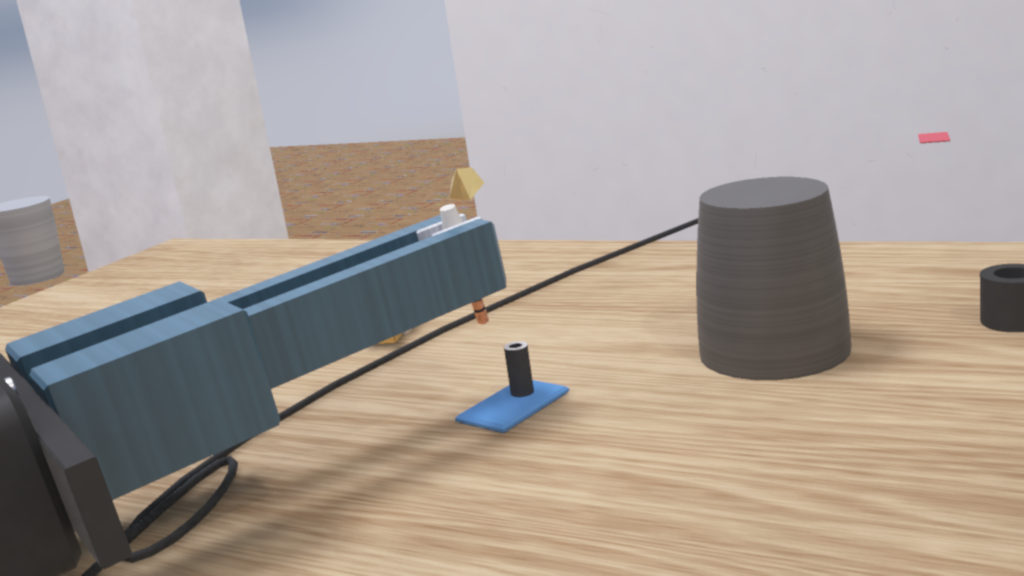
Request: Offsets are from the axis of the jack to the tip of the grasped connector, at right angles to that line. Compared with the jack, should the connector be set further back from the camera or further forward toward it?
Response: Further forward
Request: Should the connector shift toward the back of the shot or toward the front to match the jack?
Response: Toward the front
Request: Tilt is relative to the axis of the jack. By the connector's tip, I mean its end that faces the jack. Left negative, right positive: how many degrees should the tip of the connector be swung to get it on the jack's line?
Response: -8°
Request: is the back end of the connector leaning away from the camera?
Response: no
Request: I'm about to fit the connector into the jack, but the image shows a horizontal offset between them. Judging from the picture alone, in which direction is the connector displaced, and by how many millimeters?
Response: Left, 8 mm.
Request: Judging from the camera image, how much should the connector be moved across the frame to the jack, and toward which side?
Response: 8 mm toward the right
